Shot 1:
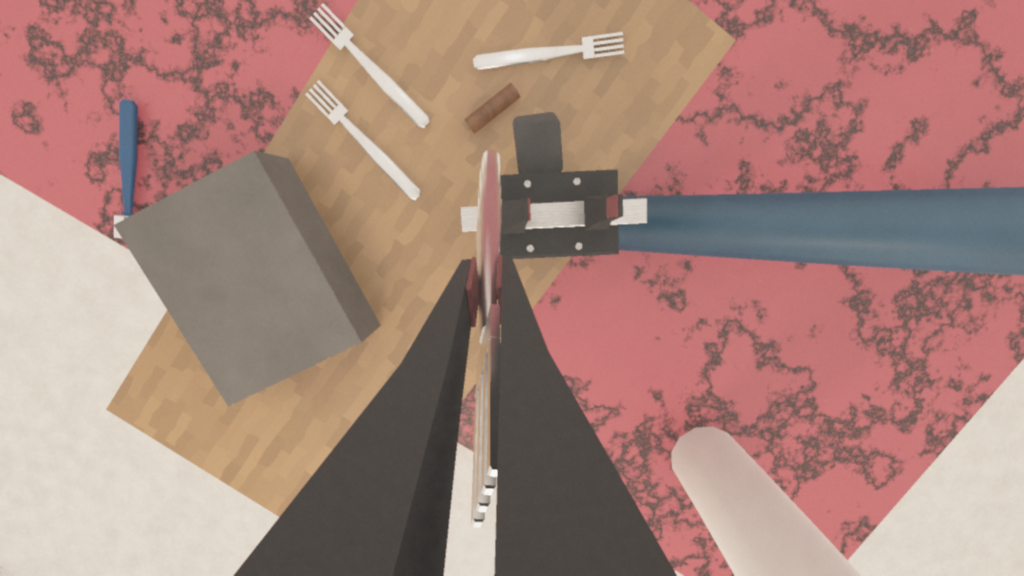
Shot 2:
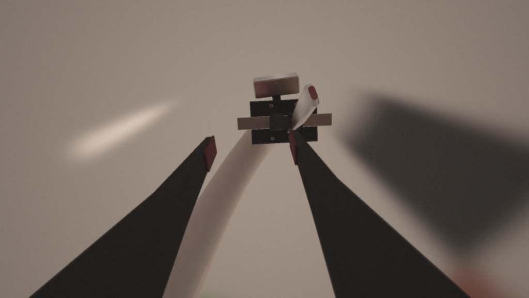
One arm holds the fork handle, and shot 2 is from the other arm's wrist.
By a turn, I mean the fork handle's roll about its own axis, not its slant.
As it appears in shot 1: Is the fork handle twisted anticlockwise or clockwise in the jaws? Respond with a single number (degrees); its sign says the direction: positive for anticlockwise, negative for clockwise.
-16
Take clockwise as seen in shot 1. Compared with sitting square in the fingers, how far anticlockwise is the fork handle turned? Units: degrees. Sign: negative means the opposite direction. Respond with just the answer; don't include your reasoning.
-16
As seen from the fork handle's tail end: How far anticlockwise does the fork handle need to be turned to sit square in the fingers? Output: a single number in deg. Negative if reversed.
16
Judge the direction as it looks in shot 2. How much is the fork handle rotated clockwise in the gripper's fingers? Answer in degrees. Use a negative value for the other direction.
-16
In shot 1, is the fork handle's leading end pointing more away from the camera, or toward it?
away
